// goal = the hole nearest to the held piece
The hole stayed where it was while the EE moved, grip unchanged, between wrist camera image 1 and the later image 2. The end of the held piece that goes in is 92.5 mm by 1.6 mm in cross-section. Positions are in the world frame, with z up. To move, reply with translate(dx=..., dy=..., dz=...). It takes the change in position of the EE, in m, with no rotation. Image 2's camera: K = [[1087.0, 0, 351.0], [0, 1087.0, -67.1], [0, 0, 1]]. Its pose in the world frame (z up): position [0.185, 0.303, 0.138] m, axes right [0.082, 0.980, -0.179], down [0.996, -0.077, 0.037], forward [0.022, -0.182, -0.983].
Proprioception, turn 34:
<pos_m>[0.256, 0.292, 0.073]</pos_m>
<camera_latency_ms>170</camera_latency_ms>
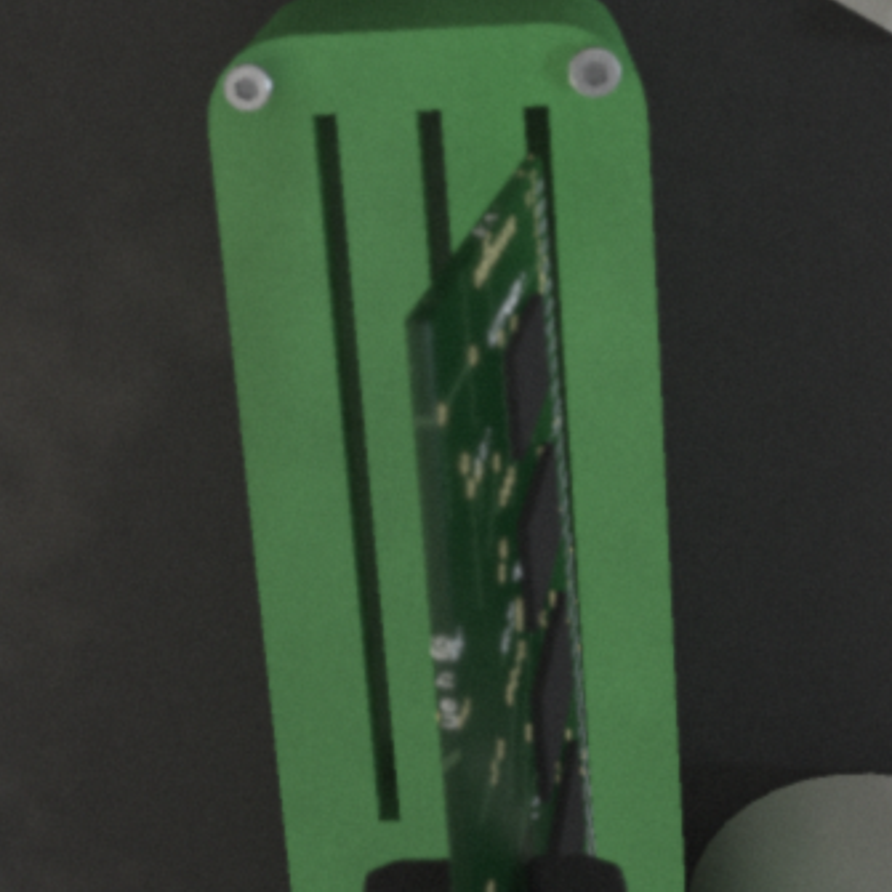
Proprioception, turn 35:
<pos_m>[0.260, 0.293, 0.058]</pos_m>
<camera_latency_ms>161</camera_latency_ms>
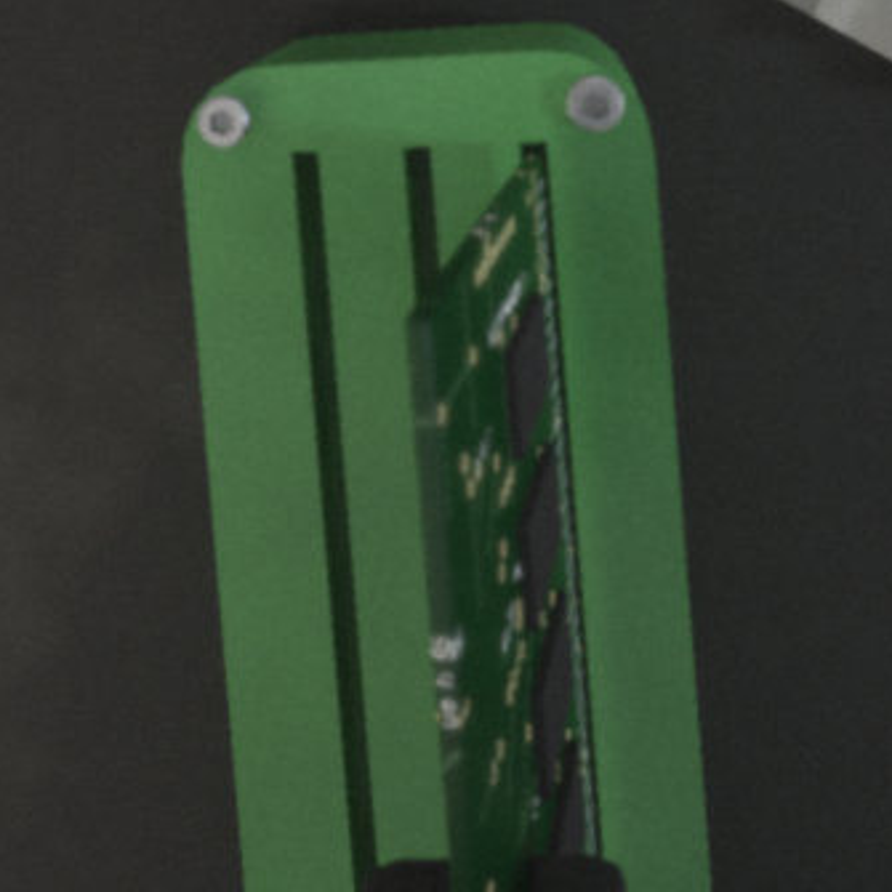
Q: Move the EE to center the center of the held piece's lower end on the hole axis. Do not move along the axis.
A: translate(dx=0.000, dy=0.000, dz=0.000)
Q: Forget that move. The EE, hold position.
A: translate(dx=0.000, dy=0.000, dz=0.000)
